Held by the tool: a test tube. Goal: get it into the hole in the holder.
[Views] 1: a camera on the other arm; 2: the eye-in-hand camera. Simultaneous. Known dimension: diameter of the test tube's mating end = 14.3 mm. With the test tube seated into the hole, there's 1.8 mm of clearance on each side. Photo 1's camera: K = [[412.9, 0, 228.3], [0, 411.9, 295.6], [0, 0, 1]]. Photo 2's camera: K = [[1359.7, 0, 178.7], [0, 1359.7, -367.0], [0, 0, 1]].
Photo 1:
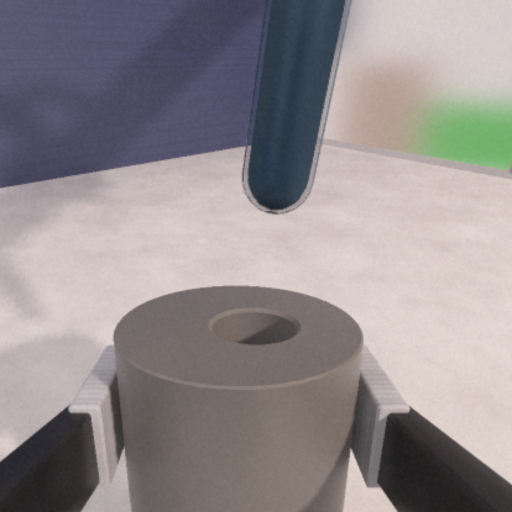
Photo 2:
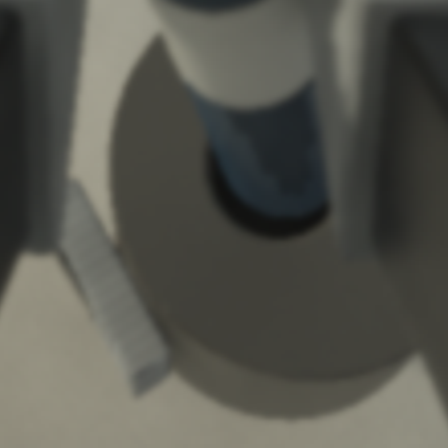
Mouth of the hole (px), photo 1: (254, 324)
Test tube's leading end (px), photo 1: (271, 212)
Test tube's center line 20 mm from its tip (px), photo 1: (290, 106)
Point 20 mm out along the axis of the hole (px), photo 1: (256, 230)
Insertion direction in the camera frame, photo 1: [0.00, 0.94, 0.33]
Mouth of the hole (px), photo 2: (277, 165)
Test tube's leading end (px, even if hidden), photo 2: (289, 164)
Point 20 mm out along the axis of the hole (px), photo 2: (288, 121)
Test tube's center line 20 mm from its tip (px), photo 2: (273, 111)
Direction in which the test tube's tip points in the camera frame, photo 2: [0.15, 0.59, 0.79]
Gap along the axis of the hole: 22.8 mm
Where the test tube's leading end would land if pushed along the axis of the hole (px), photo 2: (275, 212)
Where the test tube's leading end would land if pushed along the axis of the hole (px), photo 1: (268, 315)
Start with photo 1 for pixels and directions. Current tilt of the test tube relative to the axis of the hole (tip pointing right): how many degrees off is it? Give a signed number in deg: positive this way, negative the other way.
-7.7
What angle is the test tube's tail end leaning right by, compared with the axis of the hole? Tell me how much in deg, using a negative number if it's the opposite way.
+7.7
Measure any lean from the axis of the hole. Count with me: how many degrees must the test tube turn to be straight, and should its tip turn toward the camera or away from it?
4.8 degrees, toward the camera.
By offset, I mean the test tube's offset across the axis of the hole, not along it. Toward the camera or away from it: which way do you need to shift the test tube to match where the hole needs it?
Toward
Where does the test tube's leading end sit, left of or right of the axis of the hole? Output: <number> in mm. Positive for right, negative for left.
+3.0
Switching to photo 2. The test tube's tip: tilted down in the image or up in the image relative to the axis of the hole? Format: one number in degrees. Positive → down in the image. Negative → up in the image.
+0.8
